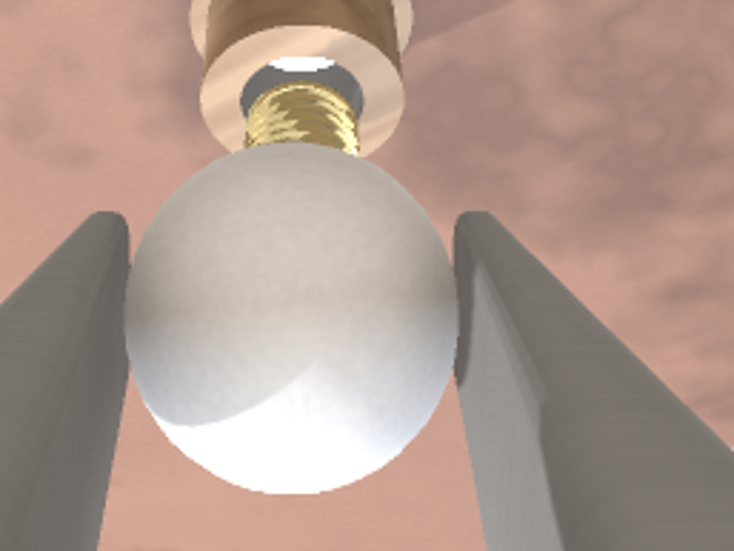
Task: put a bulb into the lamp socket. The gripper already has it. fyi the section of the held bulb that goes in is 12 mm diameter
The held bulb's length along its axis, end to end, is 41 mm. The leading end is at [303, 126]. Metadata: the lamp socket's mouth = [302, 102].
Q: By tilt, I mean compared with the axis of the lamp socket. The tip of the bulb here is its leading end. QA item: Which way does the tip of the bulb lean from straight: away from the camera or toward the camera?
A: The tip leans 13° away from the camera.

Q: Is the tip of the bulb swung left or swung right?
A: It's swung right.

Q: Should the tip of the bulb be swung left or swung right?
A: It should be swung left.

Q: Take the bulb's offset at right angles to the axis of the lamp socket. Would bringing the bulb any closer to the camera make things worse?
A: No

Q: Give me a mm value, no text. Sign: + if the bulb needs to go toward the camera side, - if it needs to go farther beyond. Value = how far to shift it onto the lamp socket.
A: 1.0
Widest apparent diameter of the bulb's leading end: 110 px
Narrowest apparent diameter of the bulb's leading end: 93 px
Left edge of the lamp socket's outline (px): [240, 103]
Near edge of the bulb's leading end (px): [302, 78]
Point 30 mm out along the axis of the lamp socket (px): [305, 352]
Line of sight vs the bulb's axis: 32°
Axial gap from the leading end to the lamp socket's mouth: 2.5 mm
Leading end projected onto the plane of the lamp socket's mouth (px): [302, 109]
